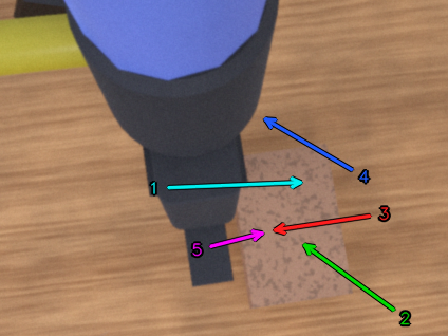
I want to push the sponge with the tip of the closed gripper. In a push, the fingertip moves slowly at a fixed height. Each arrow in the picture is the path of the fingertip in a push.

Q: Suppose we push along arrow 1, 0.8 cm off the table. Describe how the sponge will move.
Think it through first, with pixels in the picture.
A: The push goes from [168, 187] to [300, 182].
In the picture, it goes mostly right.
The center of mass is at [287, 228].
The push's line passes above the center of mass.
Pushing right, above the center of mass, turns it clockwise.
Answer: It slides, and turns clockwise by about 45° (seen from above).
